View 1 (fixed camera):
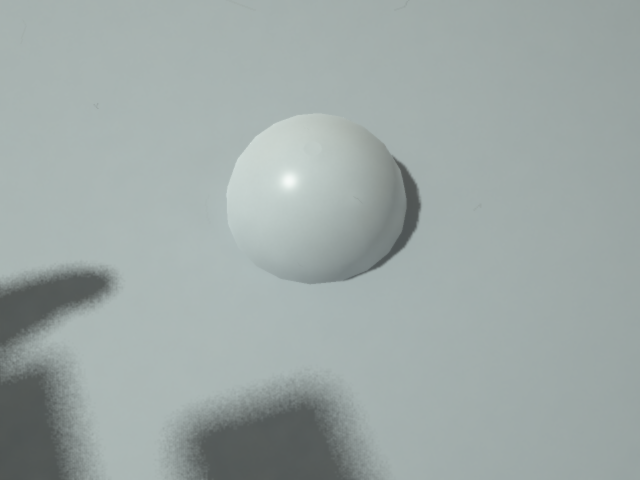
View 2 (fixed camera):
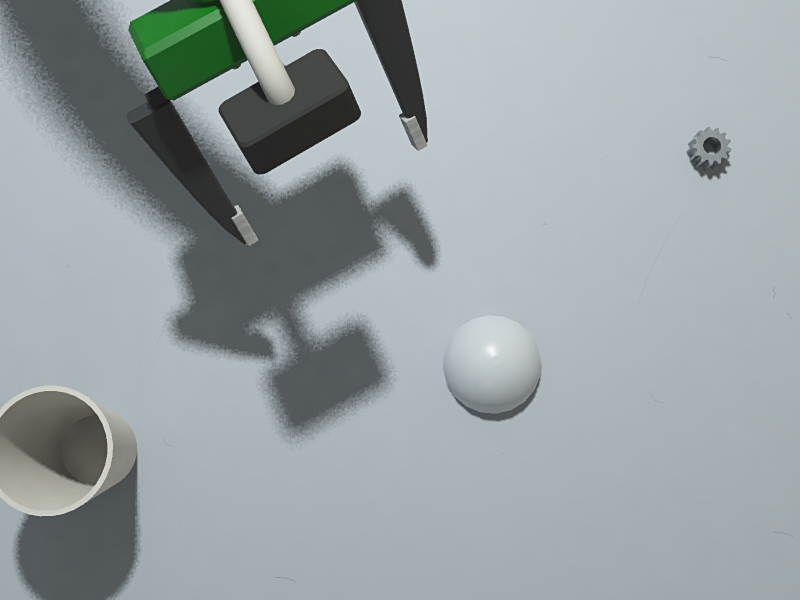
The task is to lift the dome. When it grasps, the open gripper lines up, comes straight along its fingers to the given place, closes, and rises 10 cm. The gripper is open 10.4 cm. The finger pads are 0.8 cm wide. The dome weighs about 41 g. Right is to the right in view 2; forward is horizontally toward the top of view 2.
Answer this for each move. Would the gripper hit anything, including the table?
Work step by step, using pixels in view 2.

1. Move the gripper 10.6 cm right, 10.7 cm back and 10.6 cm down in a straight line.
Path of the gripper's tip: (335, 191) to (505, 389)
Height above the table: 9.9 cm to -0.7 cm
After 16.6 cm, a finger hits the table at (416, 407).
Answer: Yes
